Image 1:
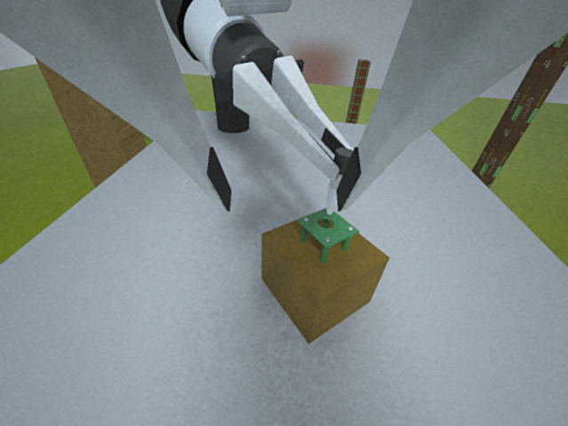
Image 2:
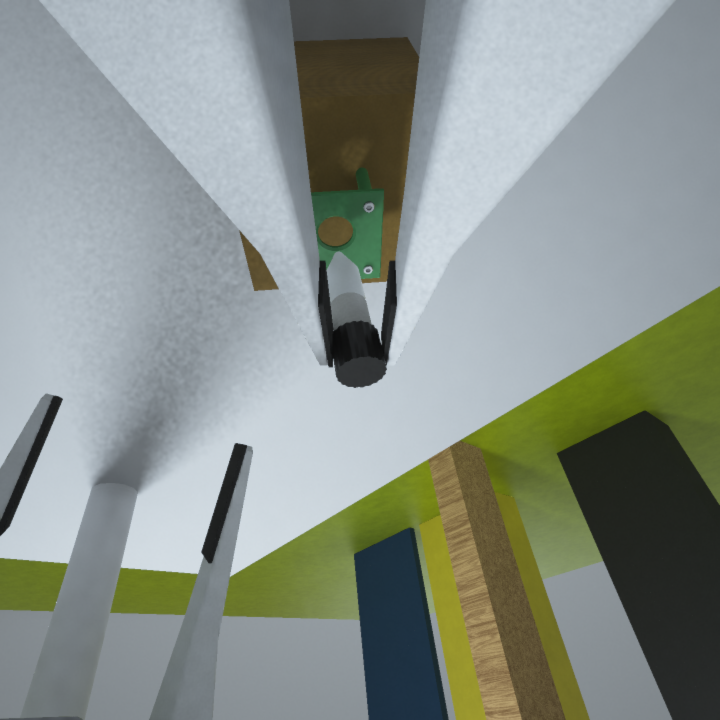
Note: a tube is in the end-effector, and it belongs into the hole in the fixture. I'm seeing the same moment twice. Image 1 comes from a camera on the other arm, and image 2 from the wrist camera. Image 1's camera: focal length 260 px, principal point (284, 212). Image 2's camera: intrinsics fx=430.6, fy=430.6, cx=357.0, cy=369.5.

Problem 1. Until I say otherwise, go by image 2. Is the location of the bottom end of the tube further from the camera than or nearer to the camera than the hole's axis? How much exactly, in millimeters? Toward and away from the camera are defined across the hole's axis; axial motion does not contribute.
further, 2 mm

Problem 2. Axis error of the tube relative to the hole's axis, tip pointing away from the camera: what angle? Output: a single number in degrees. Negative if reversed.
-2.4

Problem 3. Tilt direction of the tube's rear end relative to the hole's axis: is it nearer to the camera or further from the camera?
further

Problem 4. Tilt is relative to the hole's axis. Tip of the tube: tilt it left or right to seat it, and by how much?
Right by 2.8°
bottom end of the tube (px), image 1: (328, 213)
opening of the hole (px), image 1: (325, 222)
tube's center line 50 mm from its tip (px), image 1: (344, 159)
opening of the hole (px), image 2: (335, 233)
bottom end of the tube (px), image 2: (338, 254)
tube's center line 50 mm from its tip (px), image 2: (358, 359)
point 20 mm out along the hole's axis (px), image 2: (339, 266)
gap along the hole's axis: 11 mm
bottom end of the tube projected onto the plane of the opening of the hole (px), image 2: (336, 237)
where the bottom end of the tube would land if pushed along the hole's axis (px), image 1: (326, 223)
